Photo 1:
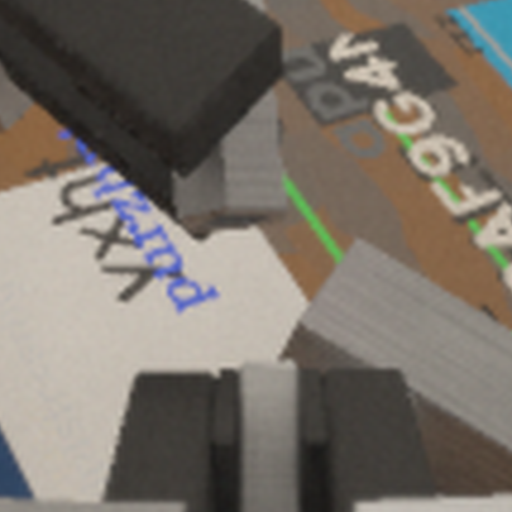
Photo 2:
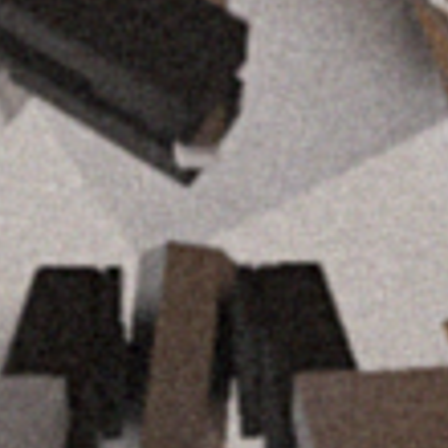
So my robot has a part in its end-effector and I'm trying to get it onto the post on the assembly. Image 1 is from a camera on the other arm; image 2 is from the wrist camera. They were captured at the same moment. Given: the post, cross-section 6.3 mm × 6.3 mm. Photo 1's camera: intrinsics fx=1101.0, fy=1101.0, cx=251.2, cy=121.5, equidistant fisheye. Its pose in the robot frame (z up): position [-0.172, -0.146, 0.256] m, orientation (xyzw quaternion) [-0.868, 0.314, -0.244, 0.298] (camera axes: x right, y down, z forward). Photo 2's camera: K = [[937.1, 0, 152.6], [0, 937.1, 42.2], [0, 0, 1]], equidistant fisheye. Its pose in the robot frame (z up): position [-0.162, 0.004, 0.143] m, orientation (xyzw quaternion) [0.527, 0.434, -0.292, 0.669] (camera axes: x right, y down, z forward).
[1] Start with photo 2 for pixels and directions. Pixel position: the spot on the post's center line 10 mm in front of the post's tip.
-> (192, 226)

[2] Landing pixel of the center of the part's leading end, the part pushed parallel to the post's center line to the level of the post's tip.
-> (199, 150)

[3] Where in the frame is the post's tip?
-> (197, 161)

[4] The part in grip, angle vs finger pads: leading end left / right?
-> Right

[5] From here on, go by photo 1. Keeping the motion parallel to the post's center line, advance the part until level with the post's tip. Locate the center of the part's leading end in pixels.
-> (234, 362)

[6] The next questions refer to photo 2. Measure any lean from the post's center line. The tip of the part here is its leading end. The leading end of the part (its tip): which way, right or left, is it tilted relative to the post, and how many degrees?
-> Right, 2°

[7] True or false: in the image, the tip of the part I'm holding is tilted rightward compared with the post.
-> True

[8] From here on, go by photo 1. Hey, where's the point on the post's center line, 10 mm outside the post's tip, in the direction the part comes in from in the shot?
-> (268, 273)

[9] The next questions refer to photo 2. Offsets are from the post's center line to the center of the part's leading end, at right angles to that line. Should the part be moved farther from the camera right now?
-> Yes

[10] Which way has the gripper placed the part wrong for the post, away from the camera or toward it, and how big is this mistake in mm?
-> Toward the camera, 3.8 mm.

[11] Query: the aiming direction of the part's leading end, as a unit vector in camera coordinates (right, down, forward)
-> [0.12, -0.81, 0.57]

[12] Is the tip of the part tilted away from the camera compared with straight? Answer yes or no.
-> yes

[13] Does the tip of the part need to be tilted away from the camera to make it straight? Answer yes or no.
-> no

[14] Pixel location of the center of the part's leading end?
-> (191, 260)

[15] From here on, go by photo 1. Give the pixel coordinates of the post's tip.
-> (268, 362)

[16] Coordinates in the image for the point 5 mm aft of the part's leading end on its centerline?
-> (230, 178)

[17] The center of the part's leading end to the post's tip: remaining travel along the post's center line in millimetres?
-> 16.1 mm

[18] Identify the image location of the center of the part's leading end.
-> (234, 221)

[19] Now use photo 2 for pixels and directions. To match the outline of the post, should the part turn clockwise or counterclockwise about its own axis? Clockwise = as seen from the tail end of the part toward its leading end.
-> Clockwise

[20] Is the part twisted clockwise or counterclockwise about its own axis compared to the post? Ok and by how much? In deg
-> Counterclockwise, 26 degrees
